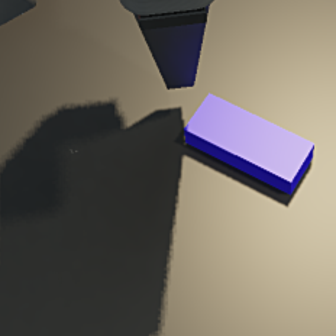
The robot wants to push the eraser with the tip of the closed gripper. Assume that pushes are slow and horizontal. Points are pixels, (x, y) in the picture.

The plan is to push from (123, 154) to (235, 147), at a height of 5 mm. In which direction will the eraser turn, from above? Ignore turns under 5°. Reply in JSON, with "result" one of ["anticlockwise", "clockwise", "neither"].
{"result": "clockwise"}
